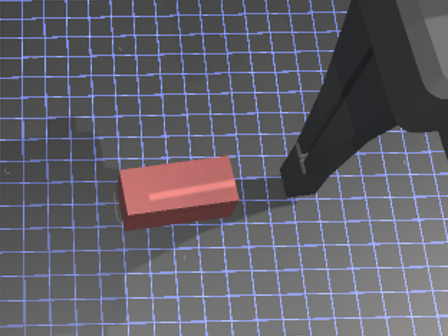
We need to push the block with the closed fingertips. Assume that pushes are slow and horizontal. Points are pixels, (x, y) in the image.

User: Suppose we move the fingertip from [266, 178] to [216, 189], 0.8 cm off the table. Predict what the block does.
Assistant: It slides along with almost no turn.

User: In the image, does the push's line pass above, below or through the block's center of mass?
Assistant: Through it

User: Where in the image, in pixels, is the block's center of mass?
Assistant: [175, 193]

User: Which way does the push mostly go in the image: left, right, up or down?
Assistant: left
